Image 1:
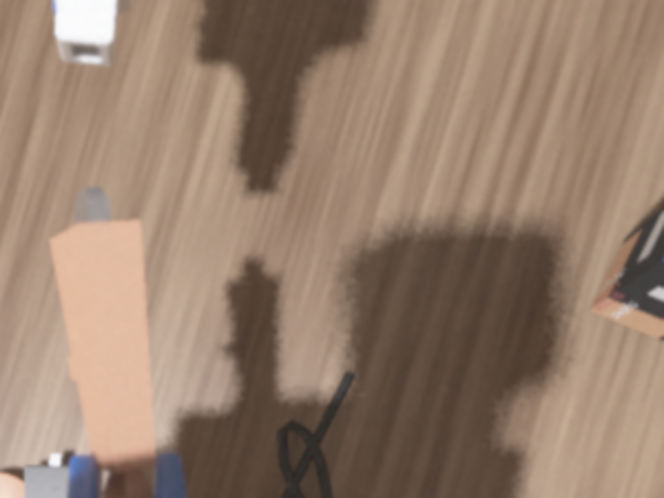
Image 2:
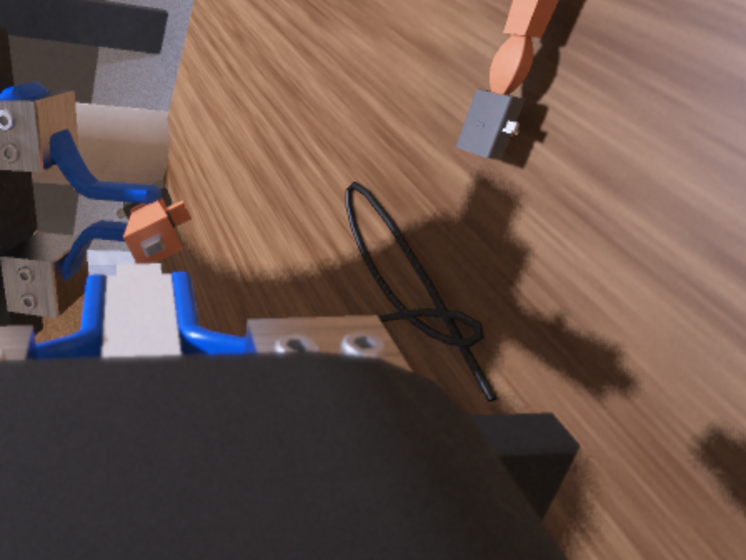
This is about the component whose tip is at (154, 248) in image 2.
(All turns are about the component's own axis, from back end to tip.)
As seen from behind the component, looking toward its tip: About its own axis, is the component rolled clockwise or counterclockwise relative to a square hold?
Clockwise
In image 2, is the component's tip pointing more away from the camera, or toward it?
Toward
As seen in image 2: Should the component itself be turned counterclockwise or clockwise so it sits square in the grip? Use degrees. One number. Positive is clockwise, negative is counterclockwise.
24
